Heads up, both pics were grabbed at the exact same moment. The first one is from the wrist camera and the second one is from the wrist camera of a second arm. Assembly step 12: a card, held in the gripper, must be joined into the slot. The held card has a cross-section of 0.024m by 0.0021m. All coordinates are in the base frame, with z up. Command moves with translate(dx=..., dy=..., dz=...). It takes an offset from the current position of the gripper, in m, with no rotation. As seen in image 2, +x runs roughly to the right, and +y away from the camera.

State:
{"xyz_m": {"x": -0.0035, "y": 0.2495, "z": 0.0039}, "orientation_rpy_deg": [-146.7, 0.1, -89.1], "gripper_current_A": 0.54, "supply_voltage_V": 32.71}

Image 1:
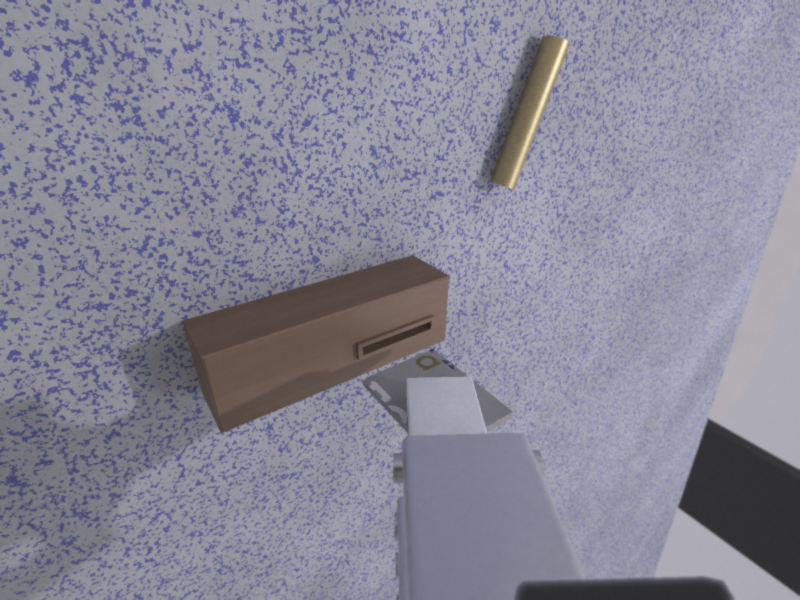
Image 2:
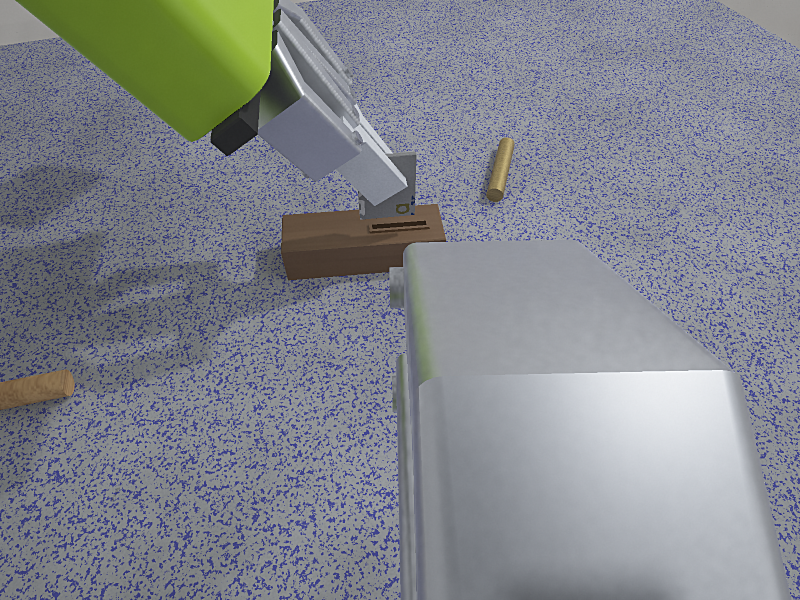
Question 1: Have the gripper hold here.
translate(dx=0.0000, dy=0.0000, dz=0.0000)
